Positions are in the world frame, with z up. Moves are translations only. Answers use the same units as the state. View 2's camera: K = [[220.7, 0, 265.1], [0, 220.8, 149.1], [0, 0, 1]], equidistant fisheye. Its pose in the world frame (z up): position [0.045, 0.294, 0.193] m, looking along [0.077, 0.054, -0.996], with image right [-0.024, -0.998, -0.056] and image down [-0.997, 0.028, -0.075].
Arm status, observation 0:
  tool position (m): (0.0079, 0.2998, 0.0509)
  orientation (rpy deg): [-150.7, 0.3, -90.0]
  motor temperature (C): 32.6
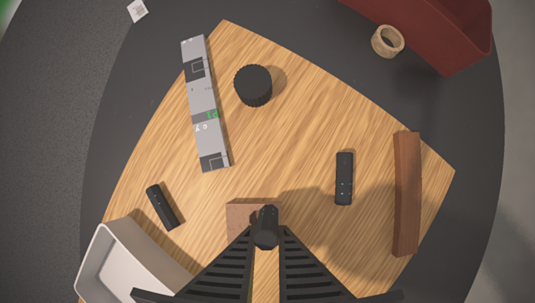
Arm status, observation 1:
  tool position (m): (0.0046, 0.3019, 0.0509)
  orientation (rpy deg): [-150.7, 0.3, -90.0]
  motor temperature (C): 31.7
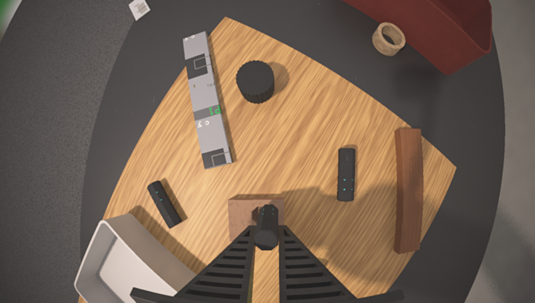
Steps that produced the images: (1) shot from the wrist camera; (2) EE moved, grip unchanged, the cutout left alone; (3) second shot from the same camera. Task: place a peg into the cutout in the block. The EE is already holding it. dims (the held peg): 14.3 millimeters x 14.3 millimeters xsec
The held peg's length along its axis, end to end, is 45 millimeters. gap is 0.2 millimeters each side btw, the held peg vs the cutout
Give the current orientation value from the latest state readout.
[-150.7, 0.3, -90.0]
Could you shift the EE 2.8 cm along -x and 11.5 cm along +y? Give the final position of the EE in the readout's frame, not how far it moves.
(-0.0234, 0.4169, 0.0509)
